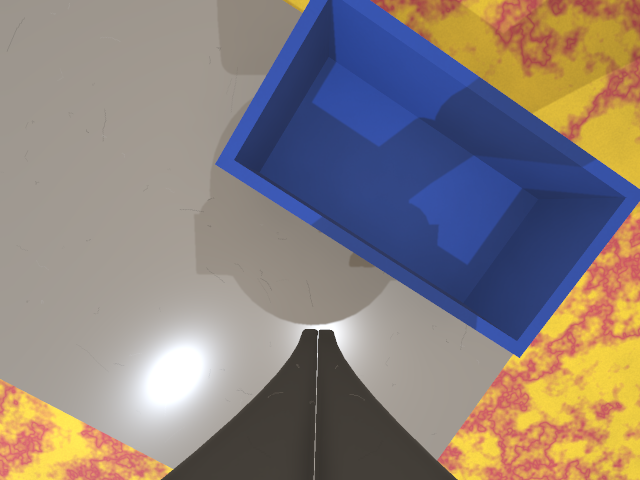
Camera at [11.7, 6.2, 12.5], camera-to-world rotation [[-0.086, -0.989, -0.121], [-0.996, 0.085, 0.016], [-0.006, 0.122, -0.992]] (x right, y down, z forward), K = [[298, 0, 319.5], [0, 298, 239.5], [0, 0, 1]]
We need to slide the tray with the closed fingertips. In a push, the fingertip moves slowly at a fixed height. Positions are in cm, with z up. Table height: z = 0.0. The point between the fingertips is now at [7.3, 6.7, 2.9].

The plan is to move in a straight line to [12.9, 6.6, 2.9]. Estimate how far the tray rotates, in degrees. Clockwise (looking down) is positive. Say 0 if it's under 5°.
18

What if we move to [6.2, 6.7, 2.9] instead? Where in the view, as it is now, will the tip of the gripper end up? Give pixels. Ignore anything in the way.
[320, 364]

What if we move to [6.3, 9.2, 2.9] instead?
[247, 368]

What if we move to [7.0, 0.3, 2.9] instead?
[506, 327]

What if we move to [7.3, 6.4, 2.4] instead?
[324, 327]
